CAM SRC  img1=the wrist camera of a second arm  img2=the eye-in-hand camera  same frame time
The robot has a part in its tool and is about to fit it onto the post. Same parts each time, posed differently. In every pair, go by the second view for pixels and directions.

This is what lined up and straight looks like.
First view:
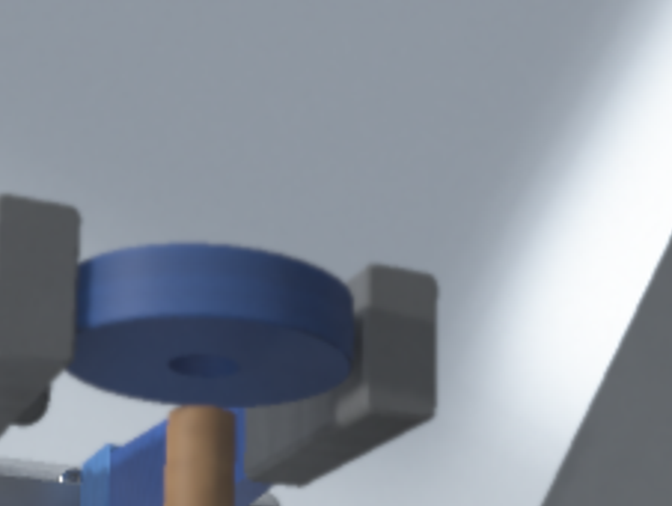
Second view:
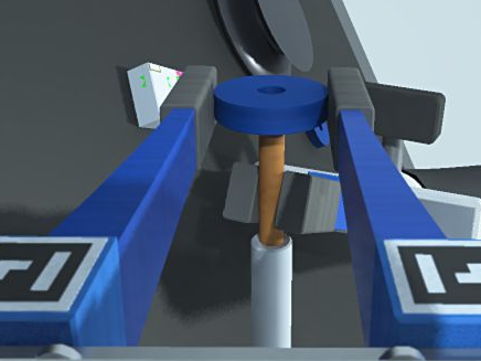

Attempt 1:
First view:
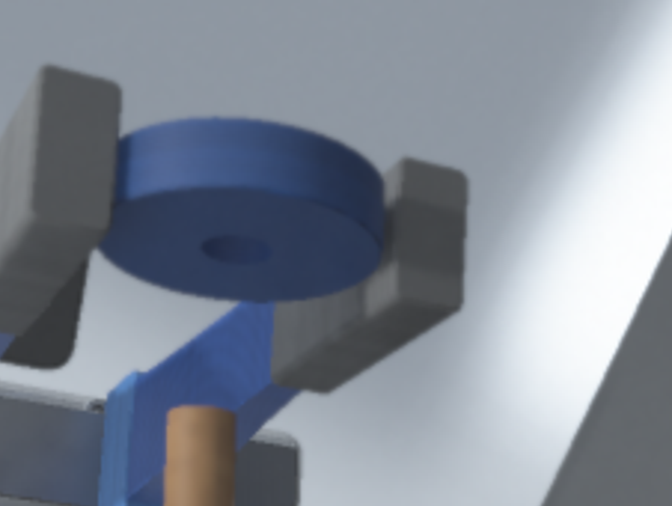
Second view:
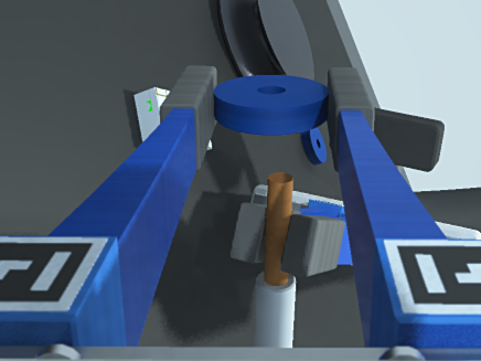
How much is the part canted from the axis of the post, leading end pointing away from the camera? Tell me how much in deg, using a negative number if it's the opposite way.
0.0

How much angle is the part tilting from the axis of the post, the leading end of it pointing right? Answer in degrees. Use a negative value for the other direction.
2.1

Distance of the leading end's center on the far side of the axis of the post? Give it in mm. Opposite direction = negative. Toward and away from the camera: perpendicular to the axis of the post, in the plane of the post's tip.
0.0
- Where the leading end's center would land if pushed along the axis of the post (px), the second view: (269, 177)
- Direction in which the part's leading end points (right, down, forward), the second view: [-0.01, 0.95, 0.31]

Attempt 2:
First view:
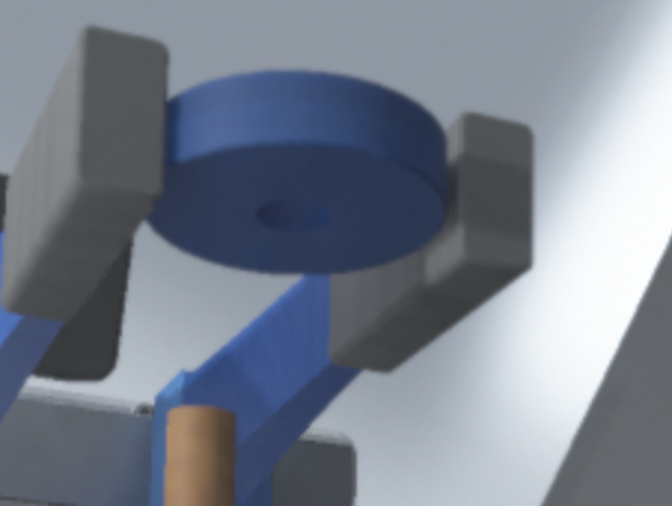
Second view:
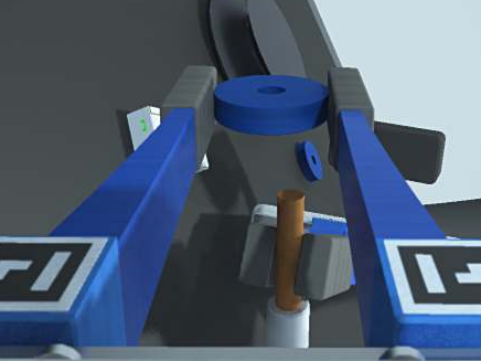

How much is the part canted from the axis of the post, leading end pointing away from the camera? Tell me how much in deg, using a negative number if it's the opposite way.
1.8

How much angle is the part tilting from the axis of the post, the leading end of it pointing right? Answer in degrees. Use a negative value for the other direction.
0.7

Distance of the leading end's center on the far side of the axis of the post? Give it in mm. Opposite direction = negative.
10.8
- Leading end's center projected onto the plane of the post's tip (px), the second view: (270, 179)
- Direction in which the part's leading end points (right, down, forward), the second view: [-0.01, 0.95, 0.31]

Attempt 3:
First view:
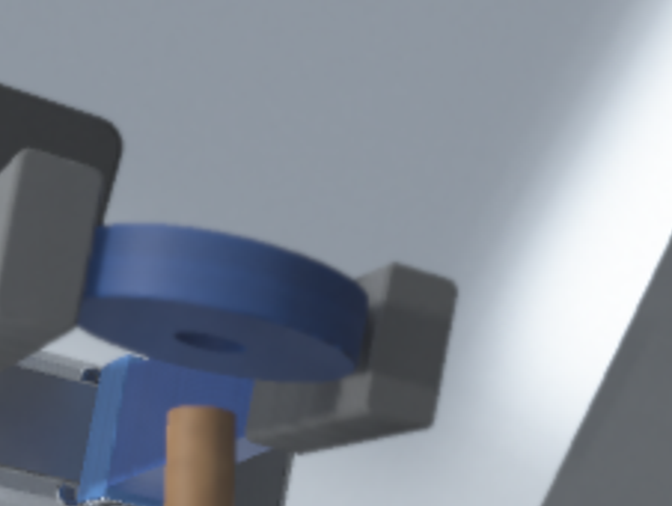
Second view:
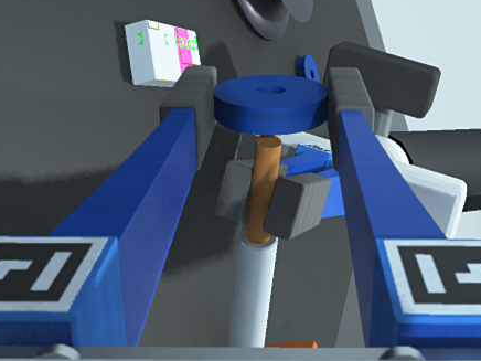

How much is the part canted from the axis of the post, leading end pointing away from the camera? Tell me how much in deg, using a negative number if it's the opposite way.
-8.6

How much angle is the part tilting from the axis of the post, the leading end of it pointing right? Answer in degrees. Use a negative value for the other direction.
6.1

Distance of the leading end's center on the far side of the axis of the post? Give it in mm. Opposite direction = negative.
1.4
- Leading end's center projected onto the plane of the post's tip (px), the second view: (268, 138)
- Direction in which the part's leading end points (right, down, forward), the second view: [-0.01, 0.95, 0.31]

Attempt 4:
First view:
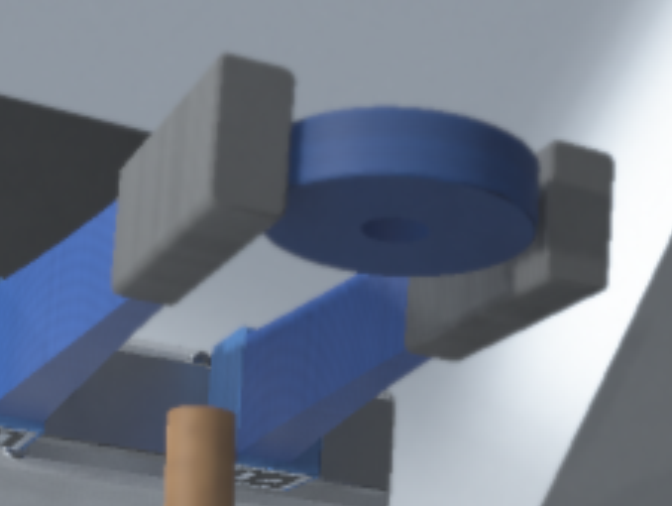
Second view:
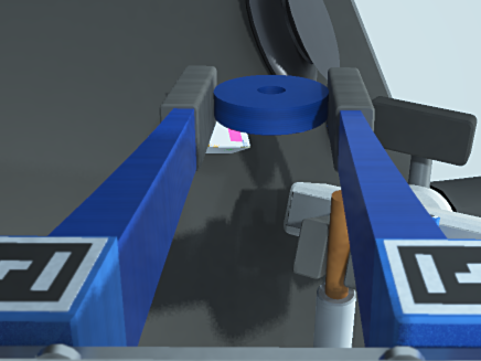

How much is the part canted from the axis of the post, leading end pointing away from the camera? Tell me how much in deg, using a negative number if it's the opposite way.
-2.8

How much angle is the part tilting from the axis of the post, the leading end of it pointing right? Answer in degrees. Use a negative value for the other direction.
1.7

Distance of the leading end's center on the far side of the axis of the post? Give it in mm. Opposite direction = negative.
0.0
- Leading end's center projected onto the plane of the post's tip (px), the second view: (269, 191)
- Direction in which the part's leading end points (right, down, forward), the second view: [-0.01, 0.95, 0.31]
